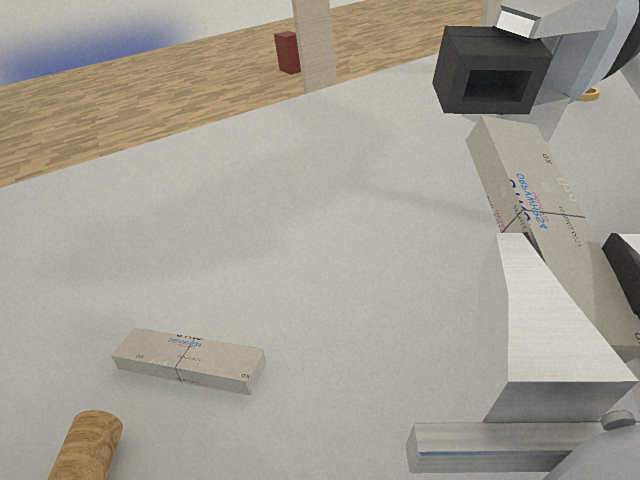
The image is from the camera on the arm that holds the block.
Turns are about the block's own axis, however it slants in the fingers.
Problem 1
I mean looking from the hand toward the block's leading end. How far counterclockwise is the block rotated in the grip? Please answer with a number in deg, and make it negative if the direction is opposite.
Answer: -13
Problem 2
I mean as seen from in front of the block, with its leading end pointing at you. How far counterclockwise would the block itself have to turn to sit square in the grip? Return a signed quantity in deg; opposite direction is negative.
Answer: -13
